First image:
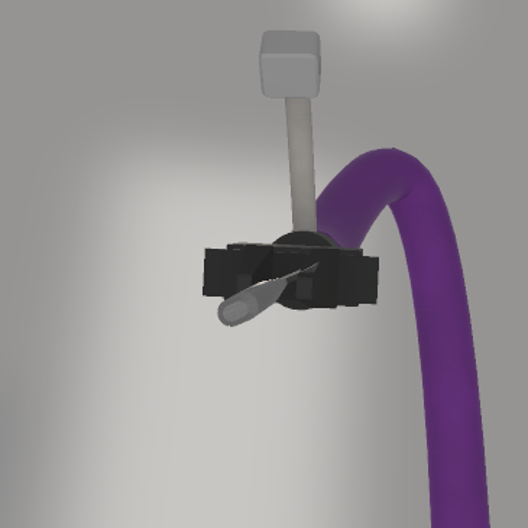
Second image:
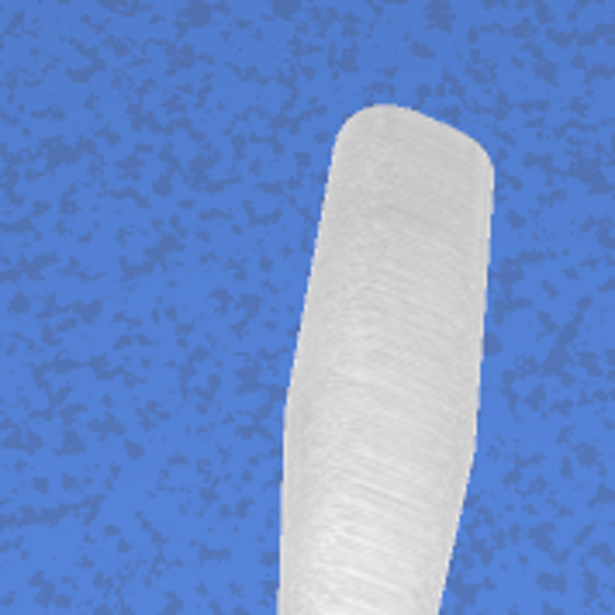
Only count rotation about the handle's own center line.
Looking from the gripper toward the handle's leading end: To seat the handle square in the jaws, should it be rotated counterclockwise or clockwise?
Counterclockwise

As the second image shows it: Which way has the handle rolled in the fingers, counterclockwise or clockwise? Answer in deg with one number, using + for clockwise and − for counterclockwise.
+26

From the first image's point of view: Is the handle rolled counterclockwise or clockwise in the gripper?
Counterclockwise

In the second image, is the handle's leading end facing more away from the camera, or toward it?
Away
